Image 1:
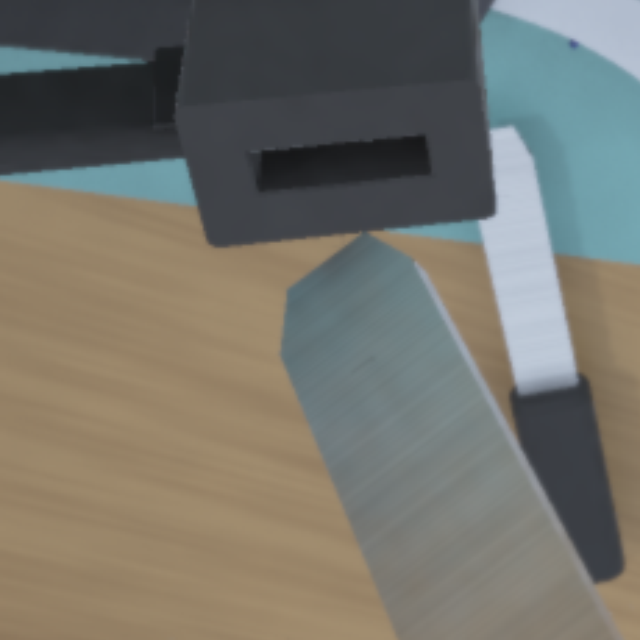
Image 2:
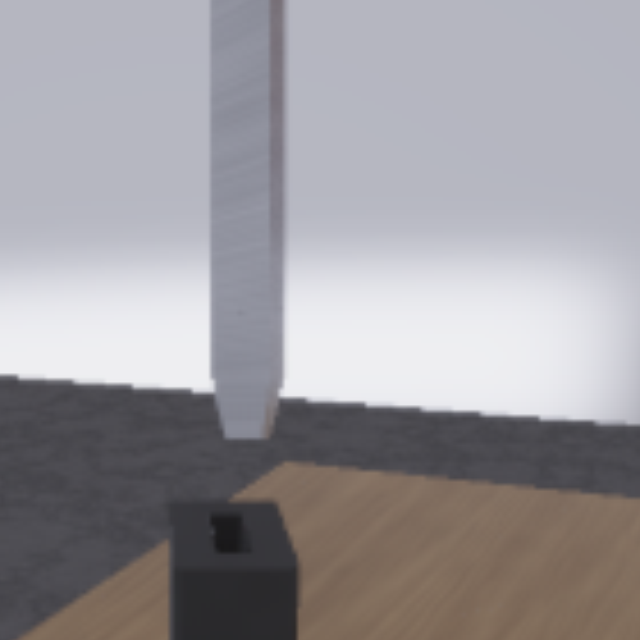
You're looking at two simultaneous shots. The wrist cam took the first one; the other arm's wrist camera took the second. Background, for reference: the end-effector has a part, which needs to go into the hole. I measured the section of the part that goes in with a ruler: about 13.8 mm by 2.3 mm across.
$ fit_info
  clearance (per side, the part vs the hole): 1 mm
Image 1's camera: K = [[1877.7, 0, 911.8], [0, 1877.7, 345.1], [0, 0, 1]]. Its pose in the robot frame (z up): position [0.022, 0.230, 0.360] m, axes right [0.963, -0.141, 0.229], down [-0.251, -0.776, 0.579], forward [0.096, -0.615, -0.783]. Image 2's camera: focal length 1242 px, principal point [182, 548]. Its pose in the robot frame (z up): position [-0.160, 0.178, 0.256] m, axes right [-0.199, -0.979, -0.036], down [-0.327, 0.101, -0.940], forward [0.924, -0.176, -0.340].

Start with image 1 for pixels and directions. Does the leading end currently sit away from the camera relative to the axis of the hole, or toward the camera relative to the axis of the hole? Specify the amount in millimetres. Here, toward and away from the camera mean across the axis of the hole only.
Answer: away, 2.2 mm

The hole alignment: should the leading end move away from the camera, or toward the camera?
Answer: toward

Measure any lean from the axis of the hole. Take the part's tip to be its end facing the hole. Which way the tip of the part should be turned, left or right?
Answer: It should be turned to the right.

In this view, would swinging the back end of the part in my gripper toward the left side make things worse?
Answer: No

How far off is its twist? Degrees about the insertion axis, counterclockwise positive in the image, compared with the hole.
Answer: +28

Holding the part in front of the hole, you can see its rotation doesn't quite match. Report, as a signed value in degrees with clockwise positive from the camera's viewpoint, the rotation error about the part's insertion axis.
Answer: -28 degrees
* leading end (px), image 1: [330, 264]
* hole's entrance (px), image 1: [341, 165]
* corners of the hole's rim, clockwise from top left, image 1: [248, 153], [425, 136], [432, 175], [258, 193]
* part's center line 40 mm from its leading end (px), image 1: [466, 551]
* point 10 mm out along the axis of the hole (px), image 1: [340, 225]
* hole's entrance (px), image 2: [229, 532]
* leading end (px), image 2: [247, 439]
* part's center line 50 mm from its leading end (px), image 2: [246, 36]
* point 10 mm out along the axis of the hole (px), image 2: [230, 459]
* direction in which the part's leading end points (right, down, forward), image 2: [0.01, 1.00, 0.09]
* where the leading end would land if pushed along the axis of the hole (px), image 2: [245, 534]
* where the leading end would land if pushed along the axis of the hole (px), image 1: [332, 184]
